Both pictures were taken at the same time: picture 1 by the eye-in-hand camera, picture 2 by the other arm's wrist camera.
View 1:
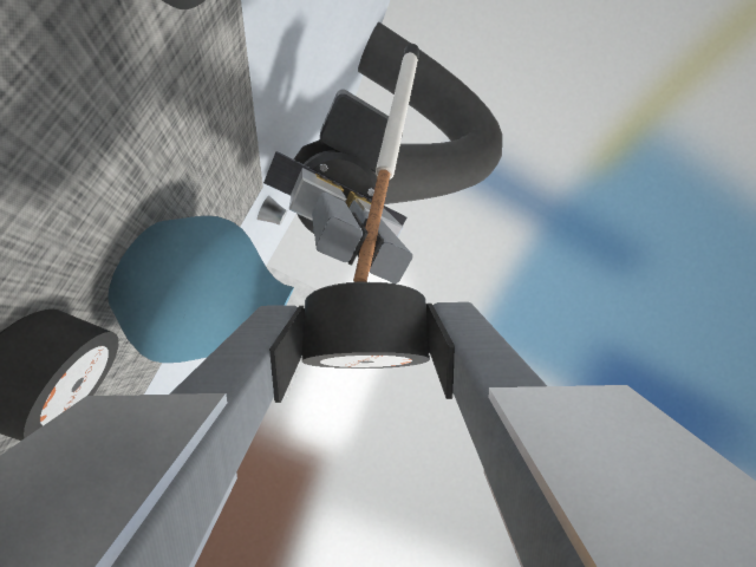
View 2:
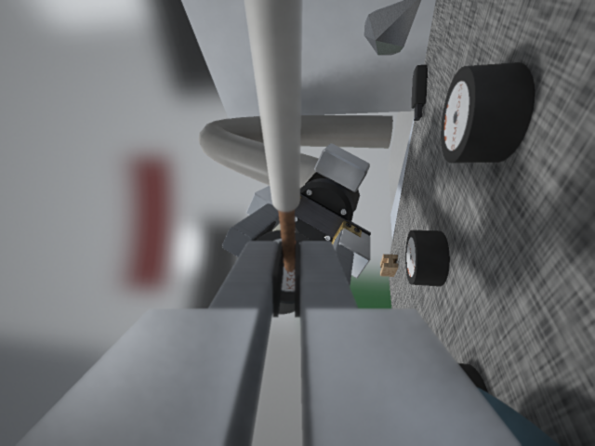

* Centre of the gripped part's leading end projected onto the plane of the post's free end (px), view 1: (370, 277)
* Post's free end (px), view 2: (290, 266)
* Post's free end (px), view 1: (360, 281)
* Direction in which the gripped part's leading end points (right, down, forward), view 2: [0.24, -0.52, -0.82]
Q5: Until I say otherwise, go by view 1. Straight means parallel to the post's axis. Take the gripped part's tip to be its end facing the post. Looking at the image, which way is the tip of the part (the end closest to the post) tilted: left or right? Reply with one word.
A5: left
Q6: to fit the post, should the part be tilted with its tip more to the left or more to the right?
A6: right
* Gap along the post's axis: 9.2 mm
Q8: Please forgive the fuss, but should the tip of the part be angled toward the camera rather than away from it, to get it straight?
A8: No
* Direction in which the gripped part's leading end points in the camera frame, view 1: [-0.02, -0.94, 0.33]
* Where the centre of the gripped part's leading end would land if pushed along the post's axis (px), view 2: (286, 256)
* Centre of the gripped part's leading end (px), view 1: (365, 300)
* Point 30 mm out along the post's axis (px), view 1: (341, 362)
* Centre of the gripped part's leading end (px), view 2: (287, 263)
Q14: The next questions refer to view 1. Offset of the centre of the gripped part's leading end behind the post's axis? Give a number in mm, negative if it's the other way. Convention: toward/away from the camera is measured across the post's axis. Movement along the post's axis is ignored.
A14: -4.4
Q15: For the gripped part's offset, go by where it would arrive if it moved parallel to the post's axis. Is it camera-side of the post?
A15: Yes.
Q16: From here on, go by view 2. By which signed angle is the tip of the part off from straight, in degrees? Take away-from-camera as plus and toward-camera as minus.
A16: +2°
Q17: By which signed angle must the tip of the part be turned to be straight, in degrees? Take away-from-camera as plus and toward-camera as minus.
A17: -2°
